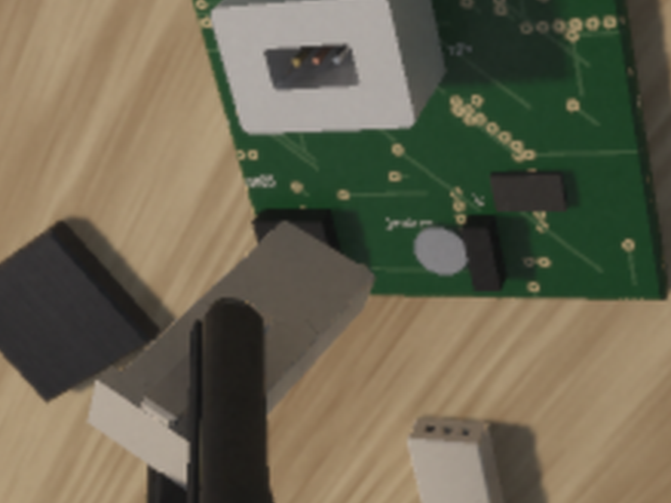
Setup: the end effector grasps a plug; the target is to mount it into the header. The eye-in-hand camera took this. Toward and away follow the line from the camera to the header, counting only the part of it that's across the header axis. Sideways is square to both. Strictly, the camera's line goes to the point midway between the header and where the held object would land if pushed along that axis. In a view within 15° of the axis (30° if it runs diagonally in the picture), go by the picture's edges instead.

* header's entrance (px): (311, 67)
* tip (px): (324, 263)
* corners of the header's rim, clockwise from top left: (262, 49), (350, 43), (360, 85), (273, 90)
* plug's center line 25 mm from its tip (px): (171, 418)
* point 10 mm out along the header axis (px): (278, 109)
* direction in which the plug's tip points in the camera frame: [0.53, -0.45, 0.71]
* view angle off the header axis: 34 degrees
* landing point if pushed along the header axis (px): (414, 120)
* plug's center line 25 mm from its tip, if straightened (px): (217, 432)

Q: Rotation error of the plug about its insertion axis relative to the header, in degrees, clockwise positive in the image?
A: +30

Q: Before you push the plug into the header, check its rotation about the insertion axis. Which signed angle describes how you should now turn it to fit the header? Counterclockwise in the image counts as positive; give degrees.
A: +30°

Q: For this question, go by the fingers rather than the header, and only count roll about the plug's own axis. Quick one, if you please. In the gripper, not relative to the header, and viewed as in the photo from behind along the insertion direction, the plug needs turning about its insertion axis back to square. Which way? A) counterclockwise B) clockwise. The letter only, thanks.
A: B

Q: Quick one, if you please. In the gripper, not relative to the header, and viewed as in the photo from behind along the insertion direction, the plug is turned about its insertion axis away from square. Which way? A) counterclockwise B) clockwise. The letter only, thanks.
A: A

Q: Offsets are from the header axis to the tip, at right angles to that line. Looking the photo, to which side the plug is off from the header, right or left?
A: Right

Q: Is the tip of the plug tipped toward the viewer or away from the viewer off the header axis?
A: toward

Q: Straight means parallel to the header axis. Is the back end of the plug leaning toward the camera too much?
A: No
